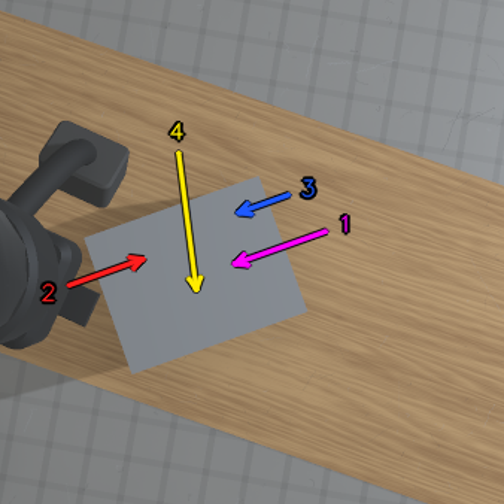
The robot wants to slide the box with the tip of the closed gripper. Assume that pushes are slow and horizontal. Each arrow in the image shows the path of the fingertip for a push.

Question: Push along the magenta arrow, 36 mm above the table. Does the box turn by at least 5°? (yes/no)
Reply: no

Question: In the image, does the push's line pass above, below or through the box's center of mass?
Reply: Through it

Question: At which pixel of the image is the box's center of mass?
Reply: (195, 274)

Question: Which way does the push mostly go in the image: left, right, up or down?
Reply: left
